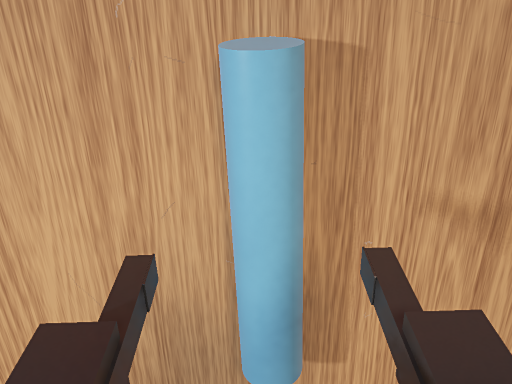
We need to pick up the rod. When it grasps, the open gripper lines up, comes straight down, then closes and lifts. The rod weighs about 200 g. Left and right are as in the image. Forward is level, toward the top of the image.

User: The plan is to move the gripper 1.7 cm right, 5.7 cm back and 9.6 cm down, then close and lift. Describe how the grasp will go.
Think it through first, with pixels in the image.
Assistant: Open fingertips: [228, 248] and [344, 244]
Their height above the table: 1.2 cm
Way in: clear.
The fingers overlap it by 2.6 cm from their tips.
Width at the pads: 3.7 cm
Once gripped, the pads press on it head-on.
Weight: about 200 g
Center of mass: [267, 232], 1.4 cm horizontally from the middle of where it's gripped
The pads can hold that.
Answer: It's held firmly, and lifts cleanly.

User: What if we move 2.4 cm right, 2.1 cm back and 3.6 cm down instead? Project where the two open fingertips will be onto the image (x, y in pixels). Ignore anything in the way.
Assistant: [236, 257] and [395, 252]

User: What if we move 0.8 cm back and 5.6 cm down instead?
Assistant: [181, 205] and [331, 200]

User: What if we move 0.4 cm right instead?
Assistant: [170, 266] and [375, 260]
